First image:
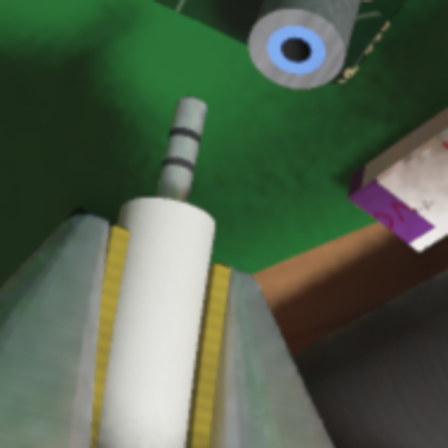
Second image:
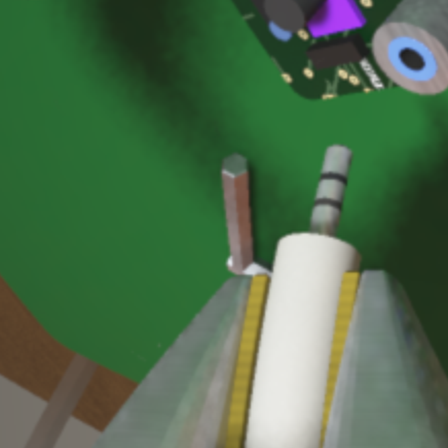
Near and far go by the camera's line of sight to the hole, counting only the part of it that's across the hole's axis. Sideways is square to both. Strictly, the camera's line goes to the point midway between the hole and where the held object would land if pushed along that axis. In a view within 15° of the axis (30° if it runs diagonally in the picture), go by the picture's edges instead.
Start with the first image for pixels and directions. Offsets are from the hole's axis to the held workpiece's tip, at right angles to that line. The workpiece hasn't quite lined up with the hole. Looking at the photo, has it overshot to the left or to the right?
It has overshot to the left.
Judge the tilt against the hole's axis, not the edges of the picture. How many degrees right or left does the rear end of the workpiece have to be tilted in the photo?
7° left.
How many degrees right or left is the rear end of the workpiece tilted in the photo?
7° right.
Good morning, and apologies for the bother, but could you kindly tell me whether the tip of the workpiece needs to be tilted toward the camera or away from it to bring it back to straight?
Away
